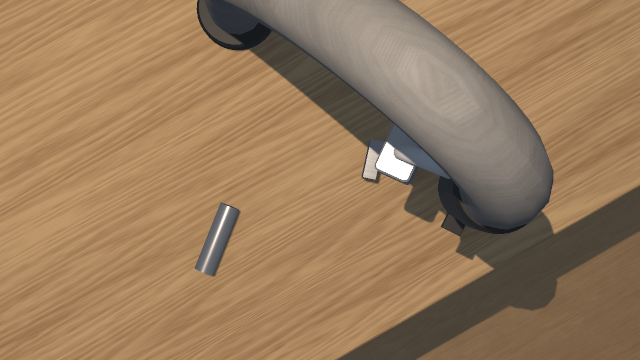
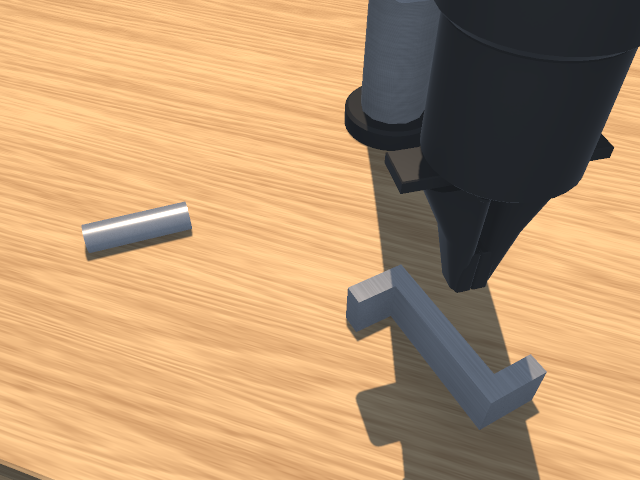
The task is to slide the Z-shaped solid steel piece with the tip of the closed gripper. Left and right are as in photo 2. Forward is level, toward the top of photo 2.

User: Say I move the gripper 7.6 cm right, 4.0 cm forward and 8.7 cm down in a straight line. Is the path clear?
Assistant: Yes.
